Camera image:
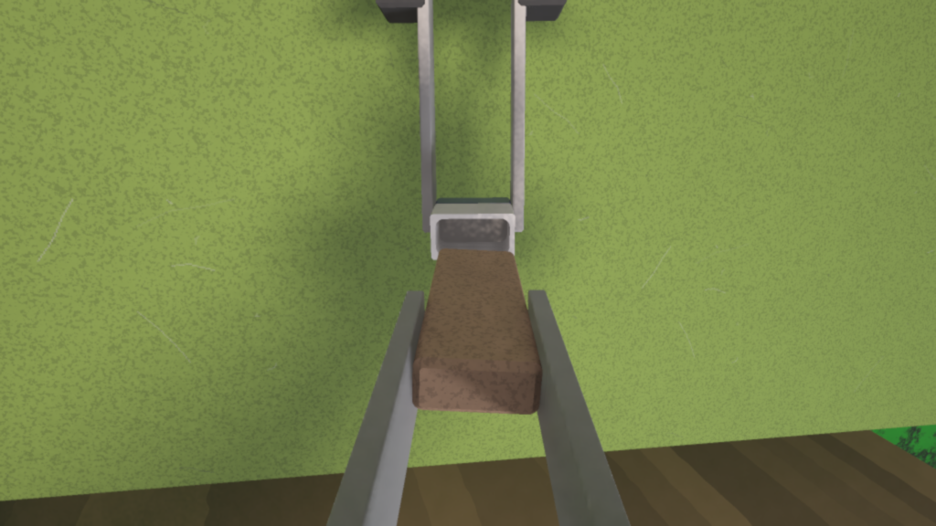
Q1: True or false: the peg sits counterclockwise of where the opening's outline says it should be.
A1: False.

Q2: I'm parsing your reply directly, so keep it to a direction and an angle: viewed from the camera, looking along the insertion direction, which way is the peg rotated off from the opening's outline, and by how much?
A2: clockwise 3°

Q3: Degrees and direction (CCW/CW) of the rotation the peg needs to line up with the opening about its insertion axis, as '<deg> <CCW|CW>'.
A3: 3 CCW

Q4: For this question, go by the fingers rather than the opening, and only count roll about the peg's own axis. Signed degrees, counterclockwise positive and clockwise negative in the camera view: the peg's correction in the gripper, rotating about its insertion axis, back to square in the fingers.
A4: 3°

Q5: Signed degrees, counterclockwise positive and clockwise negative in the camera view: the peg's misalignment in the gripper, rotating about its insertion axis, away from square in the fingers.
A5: -3°

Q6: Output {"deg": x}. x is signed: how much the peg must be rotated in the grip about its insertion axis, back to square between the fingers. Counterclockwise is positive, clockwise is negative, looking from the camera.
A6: {"deg": 3}

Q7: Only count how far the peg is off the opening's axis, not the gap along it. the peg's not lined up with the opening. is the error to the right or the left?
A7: to the right

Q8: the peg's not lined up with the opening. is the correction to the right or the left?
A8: to the left

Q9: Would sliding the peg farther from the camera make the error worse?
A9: Yes

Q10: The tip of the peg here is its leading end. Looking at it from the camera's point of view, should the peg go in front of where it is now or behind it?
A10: front

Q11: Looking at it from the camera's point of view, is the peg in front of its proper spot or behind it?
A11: behind
